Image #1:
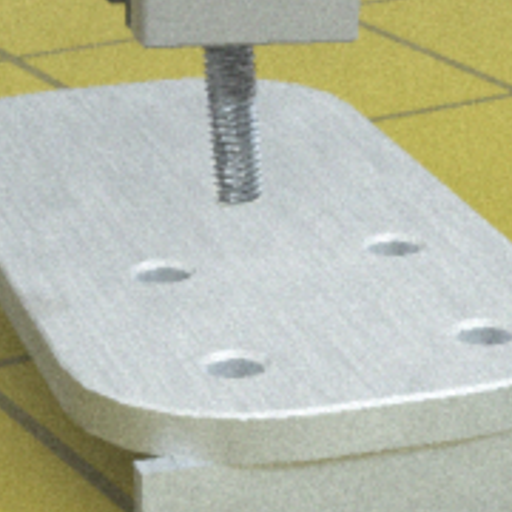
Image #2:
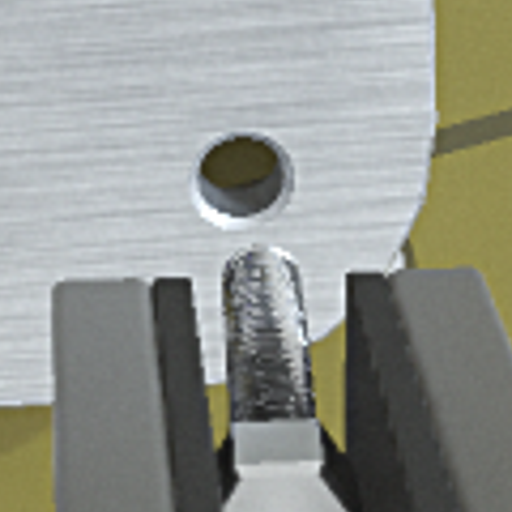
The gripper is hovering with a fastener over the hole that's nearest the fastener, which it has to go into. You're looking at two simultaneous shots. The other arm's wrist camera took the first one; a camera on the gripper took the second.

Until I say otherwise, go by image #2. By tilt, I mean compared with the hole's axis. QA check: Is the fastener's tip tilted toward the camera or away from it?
The tip is tilted 2° toward the camera.
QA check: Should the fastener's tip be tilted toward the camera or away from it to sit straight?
The tip should be tilted 2° away from the camera.
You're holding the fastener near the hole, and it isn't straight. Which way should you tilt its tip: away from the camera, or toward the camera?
away
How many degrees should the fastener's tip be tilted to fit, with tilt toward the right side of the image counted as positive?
-3°
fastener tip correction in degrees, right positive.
-3
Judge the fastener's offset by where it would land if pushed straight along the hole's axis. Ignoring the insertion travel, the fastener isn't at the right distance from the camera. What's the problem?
It's too close to the camera.
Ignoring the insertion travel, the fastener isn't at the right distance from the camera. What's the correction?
Move it farther from the camera.
